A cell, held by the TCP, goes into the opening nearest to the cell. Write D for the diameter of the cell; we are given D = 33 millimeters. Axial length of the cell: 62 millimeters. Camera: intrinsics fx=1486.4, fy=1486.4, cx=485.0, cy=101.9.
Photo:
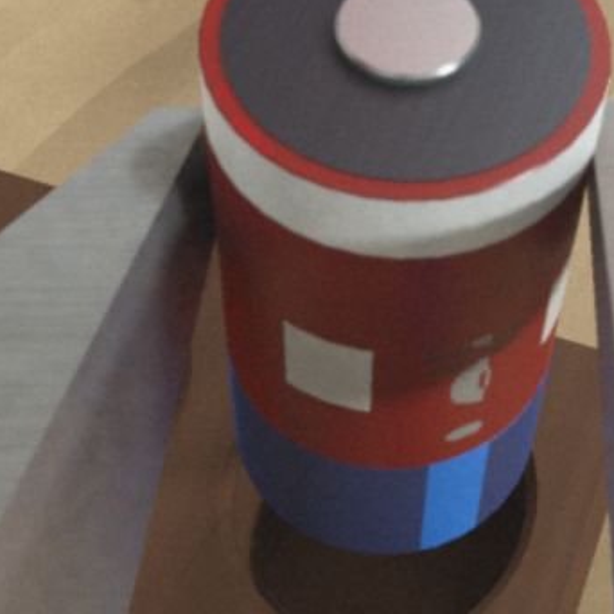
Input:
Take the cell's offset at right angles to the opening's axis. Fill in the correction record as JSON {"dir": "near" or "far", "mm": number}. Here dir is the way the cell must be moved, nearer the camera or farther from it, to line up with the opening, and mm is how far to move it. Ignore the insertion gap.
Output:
{"dir": "near", "mm": 3.7}
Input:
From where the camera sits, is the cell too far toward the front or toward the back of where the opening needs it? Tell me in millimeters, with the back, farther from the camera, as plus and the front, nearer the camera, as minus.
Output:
+3.7 mm
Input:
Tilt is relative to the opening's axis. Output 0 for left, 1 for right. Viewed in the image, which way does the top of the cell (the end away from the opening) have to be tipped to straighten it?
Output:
0
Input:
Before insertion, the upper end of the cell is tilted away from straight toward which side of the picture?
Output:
Right
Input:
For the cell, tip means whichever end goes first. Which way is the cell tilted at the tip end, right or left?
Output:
Left
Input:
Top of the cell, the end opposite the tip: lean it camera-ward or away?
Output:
Camera-ward
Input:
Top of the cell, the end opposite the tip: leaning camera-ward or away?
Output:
Away
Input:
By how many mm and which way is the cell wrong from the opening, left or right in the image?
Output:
3.0 mm right
